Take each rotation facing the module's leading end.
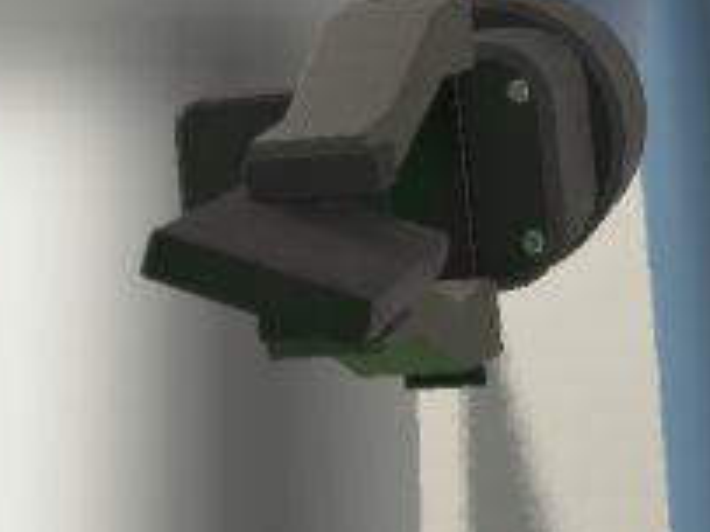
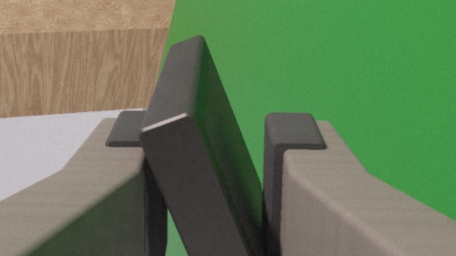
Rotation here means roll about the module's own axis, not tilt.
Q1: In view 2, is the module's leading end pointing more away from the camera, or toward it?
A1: away
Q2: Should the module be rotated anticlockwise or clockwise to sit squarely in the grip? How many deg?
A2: 22° anticlockwise
